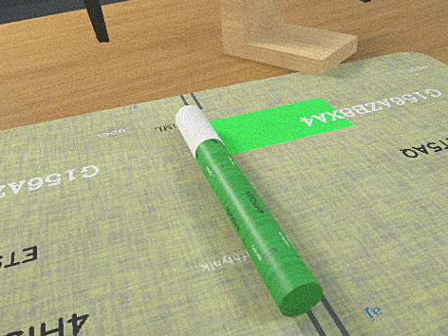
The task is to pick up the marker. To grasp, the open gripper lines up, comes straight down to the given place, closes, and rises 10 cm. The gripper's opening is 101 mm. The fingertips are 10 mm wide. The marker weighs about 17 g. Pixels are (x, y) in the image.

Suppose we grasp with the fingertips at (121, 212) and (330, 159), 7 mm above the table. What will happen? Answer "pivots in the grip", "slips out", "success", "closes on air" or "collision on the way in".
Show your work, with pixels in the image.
Way in: clear.
The fingers overlap it by 9 mm from their tips.
Width at the pads: 15 mm
Once gripped, the pads press on it head-on.
Weight: about 17 g
Center of mass: (230, 184), 1 mm horizontally from the middle of where it's gripped
The pads can hold that.
Answer: success
